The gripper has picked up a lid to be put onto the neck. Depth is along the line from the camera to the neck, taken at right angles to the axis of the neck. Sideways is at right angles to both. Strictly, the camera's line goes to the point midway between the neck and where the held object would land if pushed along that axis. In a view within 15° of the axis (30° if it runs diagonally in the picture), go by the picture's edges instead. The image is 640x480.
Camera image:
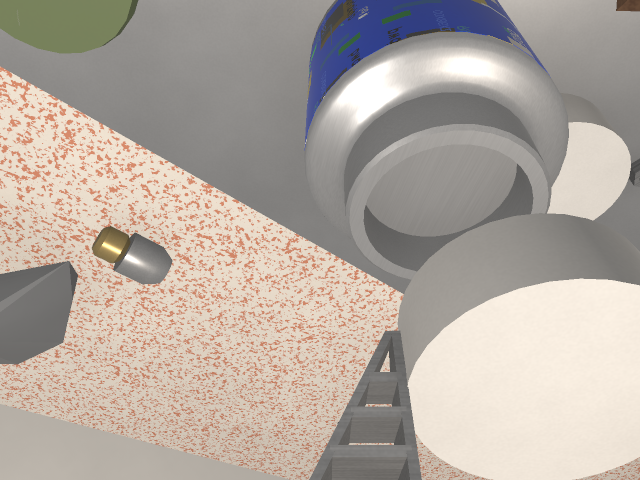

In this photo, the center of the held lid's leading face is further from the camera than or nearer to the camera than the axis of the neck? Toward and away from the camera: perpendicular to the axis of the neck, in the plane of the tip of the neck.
further
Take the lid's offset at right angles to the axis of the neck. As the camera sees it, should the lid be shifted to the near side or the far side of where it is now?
the near side
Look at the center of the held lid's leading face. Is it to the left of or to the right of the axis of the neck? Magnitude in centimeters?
right, 1.0 cm
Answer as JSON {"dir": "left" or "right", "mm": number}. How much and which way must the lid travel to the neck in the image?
{"dir": "left", "mm": 10}
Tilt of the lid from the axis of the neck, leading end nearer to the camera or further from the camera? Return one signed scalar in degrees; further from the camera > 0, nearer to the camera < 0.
11
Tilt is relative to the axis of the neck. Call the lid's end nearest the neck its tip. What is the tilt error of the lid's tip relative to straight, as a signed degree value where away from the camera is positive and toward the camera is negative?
+11°
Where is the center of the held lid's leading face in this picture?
(521, 319)
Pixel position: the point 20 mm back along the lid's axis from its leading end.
(547, 382)
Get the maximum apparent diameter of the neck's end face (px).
201 px
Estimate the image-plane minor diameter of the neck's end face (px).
146 px
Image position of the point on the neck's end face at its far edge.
(467, 277)
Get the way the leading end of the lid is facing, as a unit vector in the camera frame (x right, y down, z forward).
[0.04, -0.53, 0.85]
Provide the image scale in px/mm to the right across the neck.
3.8
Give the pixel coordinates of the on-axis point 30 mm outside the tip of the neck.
(469, 300)
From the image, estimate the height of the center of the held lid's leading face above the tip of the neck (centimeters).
2.8 cm
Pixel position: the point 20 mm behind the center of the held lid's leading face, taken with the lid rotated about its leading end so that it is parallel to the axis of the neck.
(546, 393)
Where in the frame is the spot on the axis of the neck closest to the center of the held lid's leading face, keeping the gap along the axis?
(467, 293)
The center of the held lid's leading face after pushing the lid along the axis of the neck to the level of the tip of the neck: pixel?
(494, 241)
